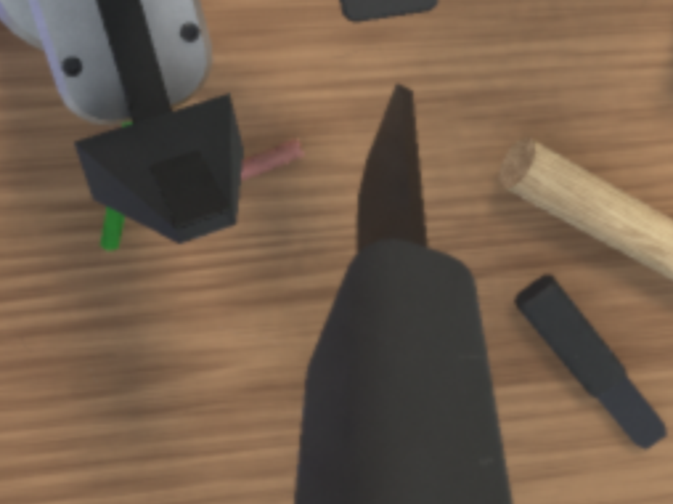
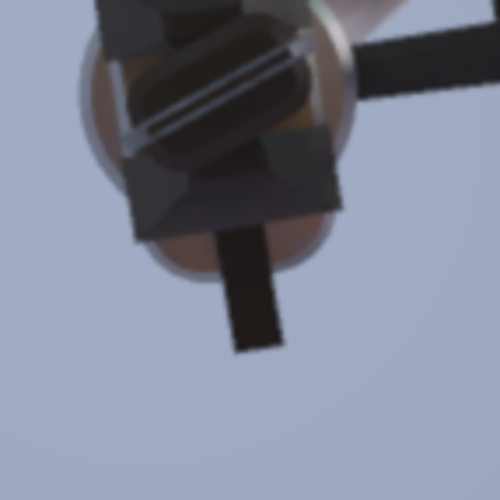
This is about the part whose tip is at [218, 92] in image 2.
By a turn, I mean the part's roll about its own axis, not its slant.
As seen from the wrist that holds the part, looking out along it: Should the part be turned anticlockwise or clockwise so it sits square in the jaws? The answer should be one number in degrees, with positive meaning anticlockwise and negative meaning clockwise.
20

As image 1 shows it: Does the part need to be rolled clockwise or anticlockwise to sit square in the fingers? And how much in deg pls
Anticlockwise, 20°

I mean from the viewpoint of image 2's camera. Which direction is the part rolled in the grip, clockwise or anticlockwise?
Anticlockwise

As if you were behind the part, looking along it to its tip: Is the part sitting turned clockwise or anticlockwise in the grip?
Clockwise

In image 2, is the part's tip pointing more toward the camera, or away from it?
Toward

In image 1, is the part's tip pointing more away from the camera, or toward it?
Away
